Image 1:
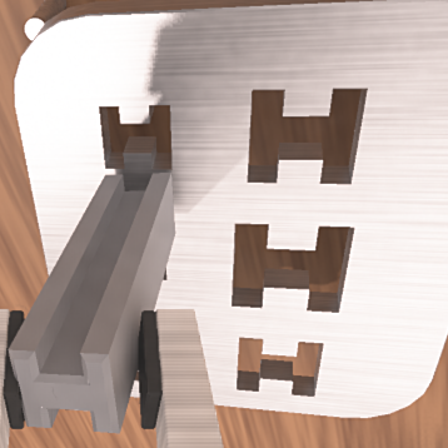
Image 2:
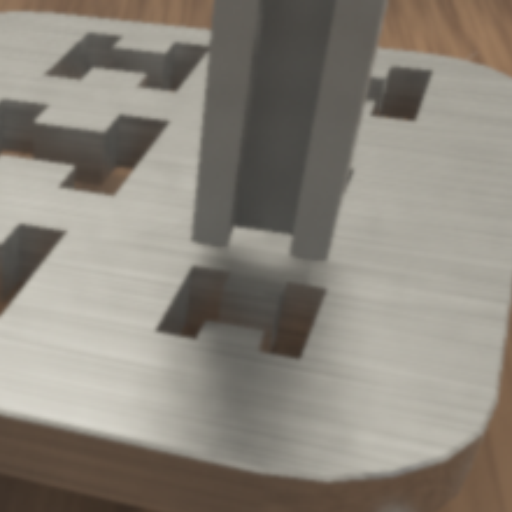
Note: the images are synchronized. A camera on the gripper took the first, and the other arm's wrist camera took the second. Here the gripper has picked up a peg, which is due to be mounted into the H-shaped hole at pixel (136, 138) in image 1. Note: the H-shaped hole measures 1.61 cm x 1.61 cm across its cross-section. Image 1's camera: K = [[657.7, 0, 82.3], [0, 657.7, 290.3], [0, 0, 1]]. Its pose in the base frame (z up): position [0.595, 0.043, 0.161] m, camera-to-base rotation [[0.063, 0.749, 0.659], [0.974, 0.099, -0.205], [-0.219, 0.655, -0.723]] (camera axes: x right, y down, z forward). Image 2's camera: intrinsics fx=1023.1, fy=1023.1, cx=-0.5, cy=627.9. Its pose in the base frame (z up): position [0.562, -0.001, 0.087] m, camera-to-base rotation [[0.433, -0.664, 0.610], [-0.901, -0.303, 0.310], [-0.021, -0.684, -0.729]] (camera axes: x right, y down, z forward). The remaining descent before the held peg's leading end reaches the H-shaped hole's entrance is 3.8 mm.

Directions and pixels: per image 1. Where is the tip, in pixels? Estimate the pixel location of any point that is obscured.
(141, 202)
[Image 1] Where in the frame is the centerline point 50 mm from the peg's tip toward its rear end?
(93, 322)
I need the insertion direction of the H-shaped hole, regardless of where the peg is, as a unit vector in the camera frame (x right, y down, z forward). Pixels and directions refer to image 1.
[0.22, -0.65, 0.72]
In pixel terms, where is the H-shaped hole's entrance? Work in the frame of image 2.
(243, 309)
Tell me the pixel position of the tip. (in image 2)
(269, 218)
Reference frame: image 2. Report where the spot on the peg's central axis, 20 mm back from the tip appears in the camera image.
(297, 45)
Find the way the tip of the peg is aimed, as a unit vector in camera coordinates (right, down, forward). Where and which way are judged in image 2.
[0.07, 0.57, 0.82]
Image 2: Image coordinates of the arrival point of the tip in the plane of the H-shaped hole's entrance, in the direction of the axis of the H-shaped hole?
(263, 249)
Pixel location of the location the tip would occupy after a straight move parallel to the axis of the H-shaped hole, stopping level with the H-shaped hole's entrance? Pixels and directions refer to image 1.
(143, 194)
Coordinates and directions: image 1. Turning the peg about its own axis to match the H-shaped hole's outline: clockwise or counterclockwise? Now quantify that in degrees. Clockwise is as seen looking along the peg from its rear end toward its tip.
clockwise, 3°
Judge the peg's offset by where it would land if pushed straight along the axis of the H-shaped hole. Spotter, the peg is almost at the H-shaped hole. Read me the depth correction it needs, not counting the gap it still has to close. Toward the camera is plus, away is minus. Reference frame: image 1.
+14 mm
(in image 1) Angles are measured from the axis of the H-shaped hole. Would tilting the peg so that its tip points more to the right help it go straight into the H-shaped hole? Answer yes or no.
no
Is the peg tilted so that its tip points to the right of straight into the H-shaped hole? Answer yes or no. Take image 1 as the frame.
yes
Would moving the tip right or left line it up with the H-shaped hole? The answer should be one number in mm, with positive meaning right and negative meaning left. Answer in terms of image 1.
-6
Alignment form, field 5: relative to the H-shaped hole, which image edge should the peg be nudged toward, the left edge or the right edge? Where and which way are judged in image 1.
Left edge
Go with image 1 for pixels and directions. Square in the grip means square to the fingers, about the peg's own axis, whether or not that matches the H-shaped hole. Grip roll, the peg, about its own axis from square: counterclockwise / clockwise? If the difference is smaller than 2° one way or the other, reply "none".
counterclockwise
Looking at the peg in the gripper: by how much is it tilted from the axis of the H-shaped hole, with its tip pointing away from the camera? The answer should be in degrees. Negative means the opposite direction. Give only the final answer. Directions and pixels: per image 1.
+8
